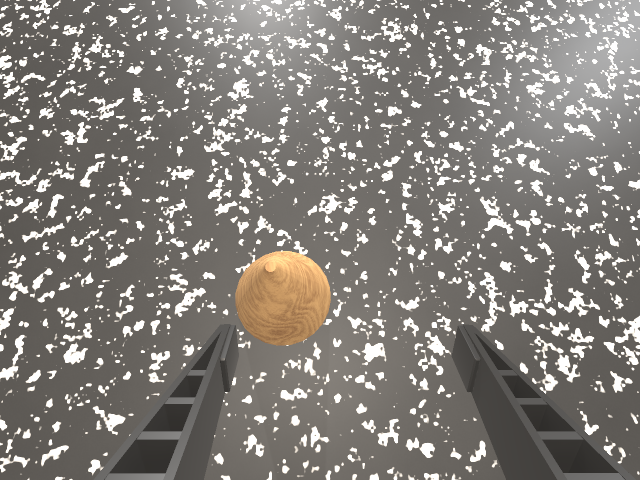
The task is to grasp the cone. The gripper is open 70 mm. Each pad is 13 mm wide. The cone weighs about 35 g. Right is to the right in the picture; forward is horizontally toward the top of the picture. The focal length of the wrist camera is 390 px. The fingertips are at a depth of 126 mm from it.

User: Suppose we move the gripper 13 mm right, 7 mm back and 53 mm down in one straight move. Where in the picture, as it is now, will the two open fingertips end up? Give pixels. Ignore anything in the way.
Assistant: [287, 366] and [444, 366]

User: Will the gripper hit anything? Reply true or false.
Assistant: false

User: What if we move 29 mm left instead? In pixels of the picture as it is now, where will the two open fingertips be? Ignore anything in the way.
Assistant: [146, 340] and [363, 340]

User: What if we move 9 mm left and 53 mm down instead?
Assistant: [239, 350] and [394, 350]
